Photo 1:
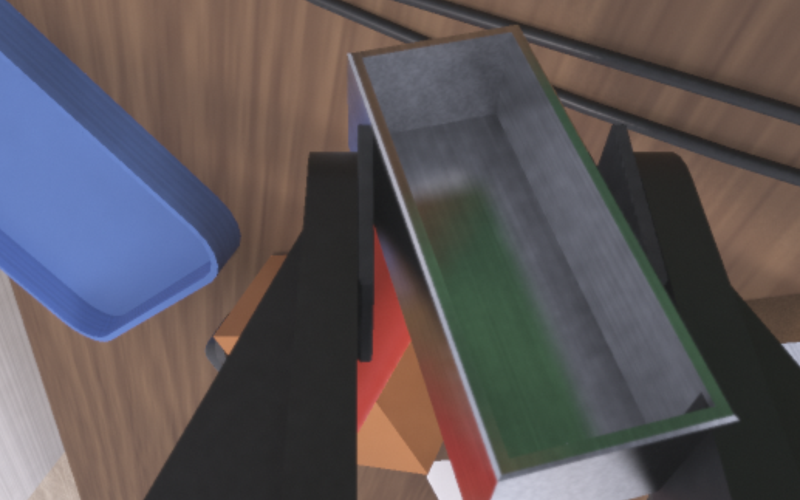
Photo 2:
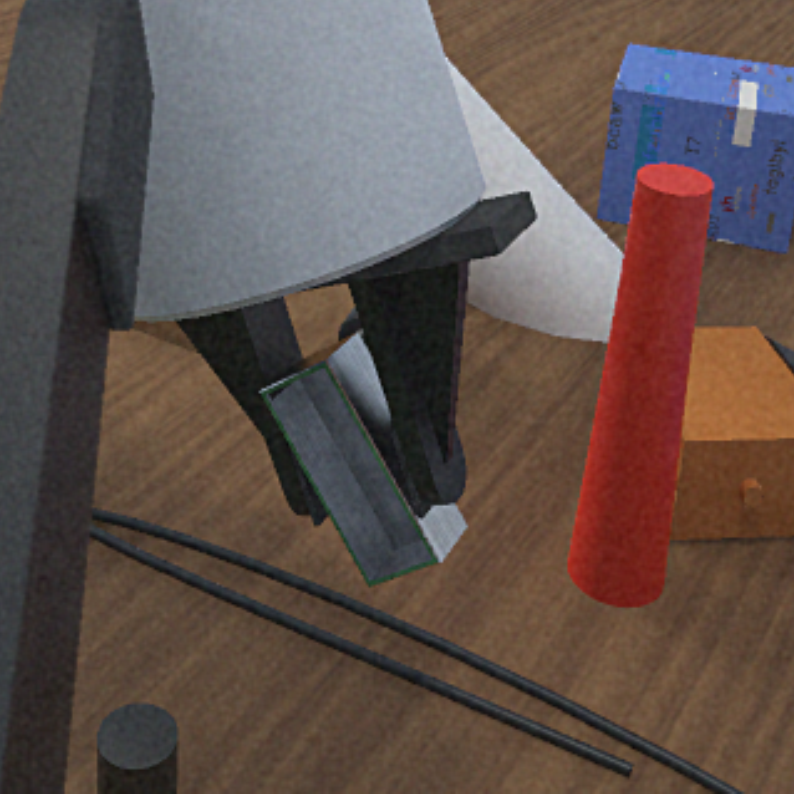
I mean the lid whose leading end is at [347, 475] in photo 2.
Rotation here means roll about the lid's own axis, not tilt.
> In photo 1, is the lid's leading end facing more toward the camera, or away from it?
Toward

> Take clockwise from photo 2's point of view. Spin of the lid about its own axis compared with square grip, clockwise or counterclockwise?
Counterclockwise

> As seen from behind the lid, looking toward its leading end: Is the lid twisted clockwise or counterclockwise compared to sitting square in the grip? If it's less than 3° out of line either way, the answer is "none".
Clockwise

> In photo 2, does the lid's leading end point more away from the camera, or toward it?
Toward

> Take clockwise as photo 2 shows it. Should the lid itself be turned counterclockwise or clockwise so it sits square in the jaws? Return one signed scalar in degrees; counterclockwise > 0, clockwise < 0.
-14

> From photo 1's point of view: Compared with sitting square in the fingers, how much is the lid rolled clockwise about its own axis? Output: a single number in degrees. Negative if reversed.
-14
